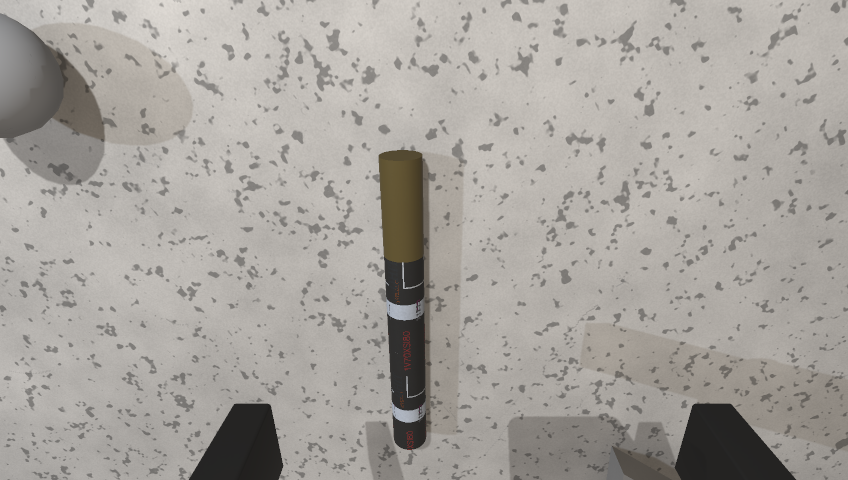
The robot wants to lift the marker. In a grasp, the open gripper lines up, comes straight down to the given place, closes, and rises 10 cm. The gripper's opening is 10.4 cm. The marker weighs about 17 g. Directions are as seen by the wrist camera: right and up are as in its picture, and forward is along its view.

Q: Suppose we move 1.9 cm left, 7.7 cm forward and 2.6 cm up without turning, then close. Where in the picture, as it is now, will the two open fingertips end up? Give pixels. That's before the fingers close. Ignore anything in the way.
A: (290, 300) and (535, 298)

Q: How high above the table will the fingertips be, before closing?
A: 0.7 cm

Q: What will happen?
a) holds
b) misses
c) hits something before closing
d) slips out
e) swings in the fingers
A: a
